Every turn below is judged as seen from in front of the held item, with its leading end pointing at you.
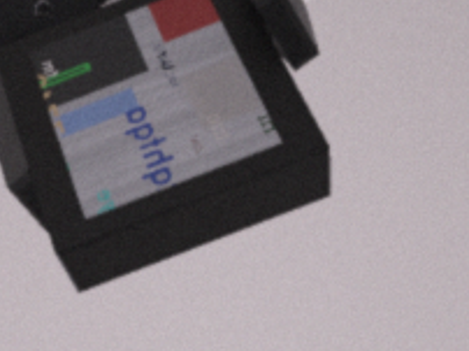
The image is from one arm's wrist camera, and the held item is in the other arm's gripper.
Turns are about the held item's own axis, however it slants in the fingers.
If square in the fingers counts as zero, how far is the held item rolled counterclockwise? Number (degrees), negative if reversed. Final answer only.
-16.9
